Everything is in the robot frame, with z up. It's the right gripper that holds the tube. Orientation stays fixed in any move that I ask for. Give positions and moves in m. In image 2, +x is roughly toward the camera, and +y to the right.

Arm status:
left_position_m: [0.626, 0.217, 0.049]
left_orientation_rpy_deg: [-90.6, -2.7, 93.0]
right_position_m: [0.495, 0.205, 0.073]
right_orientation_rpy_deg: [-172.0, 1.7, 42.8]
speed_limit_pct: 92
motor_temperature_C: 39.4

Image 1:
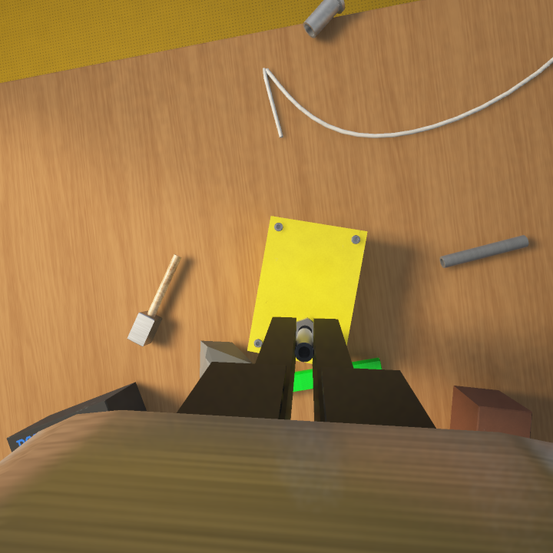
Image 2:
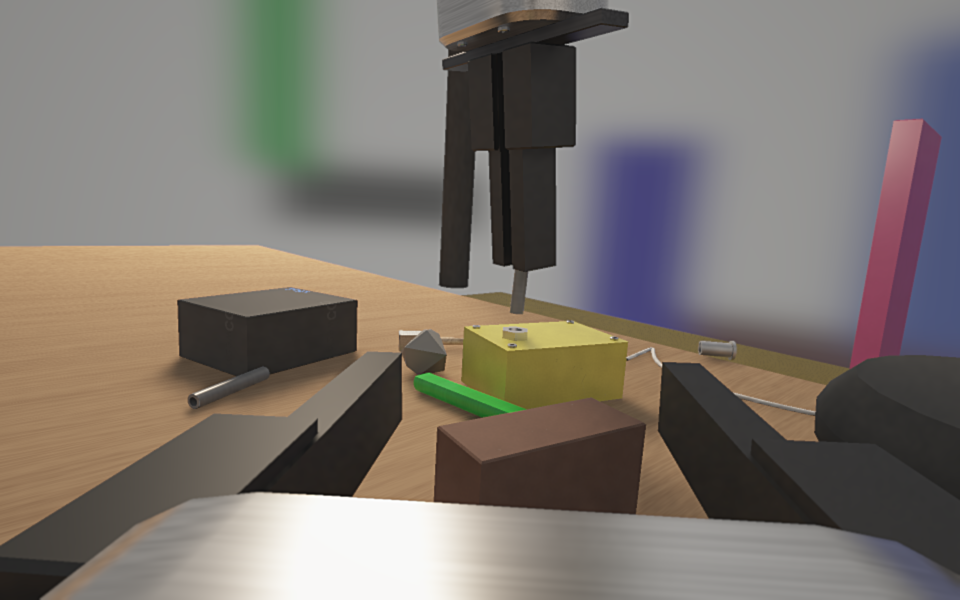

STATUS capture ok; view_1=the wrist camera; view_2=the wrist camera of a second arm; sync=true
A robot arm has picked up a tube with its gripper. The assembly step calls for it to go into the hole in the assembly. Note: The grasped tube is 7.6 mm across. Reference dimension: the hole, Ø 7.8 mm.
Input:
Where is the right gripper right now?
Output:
[0.495, 0.205, 0.073]
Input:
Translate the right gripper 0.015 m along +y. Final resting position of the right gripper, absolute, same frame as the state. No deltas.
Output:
[0.495, 0.220, 0.073]
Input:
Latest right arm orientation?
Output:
[-172.0, 1.7, 42.8]
